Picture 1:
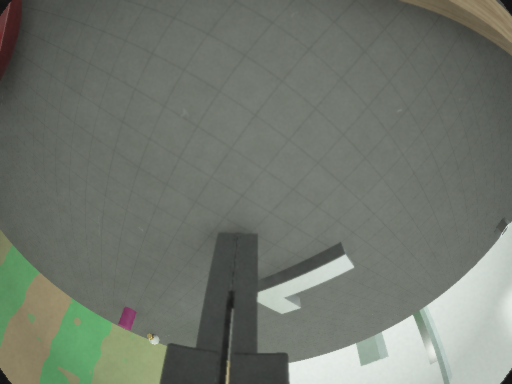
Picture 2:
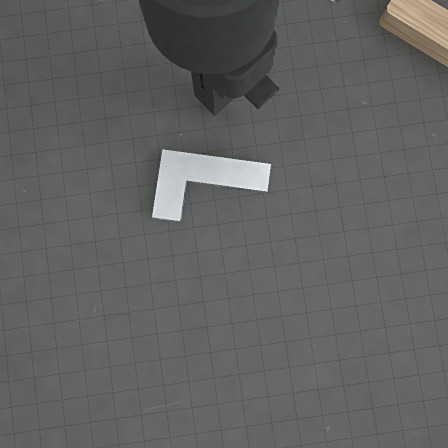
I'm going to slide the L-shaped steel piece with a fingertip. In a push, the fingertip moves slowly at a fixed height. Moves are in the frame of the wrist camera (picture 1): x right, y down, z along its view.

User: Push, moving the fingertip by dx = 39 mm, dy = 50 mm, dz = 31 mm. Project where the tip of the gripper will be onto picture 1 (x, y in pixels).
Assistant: (290, 290)

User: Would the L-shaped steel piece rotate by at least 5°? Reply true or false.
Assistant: true

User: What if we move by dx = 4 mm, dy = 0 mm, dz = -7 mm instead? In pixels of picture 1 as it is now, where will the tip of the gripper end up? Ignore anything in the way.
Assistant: (244, 248)

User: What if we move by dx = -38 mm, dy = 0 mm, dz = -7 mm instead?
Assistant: (175, 245)

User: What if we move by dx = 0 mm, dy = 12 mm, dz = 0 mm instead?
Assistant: (239, 262)

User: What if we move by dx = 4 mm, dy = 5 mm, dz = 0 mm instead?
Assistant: (245, 253)
